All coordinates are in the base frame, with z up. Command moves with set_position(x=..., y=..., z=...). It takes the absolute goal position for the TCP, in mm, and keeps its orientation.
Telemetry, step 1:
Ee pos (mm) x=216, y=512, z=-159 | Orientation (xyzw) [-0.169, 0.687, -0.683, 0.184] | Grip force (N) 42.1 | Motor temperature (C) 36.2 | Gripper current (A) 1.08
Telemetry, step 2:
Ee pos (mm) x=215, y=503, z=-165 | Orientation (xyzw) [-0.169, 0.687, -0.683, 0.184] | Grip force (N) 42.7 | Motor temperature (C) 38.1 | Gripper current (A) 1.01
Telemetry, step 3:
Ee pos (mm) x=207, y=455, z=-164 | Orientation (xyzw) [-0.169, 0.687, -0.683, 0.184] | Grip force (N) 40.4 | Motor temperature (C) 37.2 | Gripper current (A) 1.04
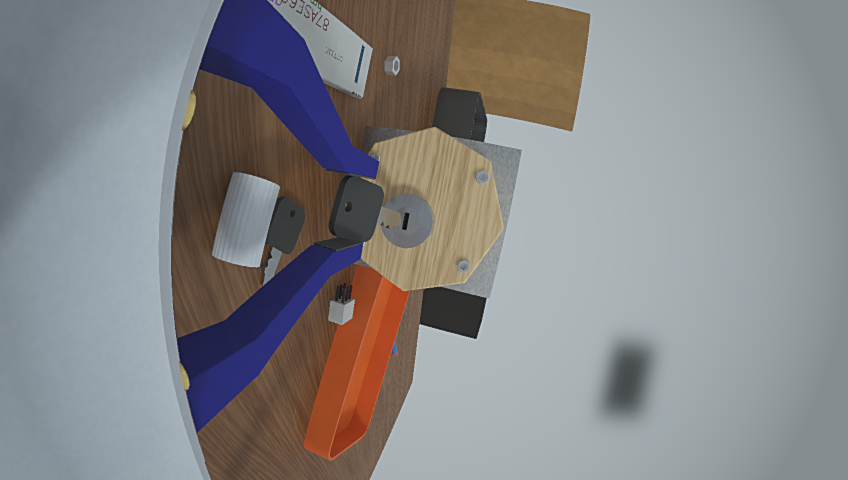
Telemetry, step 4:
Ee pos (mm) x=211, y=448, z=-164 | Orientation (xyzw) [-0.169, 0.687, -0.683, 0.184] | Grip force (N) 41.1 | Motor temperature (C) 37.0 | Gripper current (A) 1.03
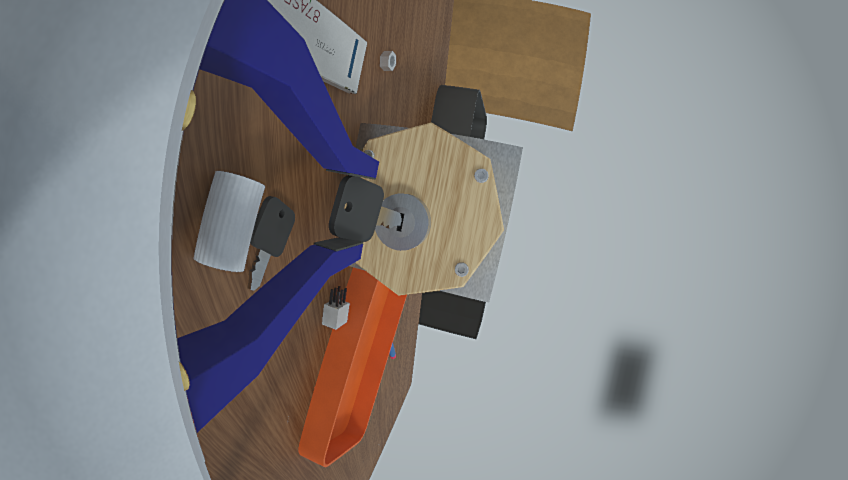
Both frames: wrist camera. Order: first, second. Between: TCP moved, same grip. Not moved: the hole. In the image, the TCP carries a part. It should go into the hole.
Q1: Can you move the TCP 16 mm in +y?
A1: set_position(x=211, y=464, z=-164)

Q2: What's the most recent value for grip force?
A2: 41.1 N

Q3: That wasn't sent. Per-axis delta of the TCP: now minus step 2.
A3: x=-4, y=-55, z=1
